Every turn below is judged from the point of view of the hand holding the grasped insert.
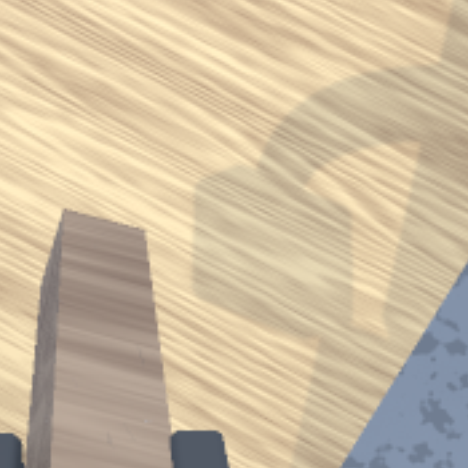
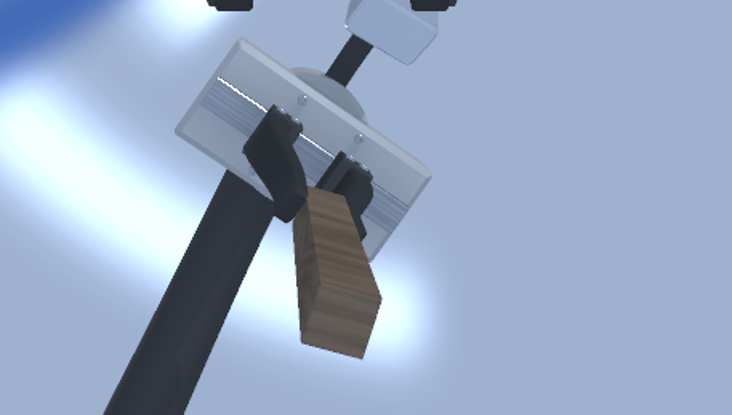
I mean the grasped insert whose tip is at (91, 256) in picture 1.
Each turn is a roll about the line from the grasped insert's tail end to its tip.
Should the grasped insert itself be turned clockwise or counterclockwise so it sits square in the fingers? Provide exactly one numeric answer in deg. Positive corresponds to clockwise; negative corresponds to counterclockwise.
-18
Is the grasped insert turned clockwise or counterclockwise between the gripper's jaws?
clockwise
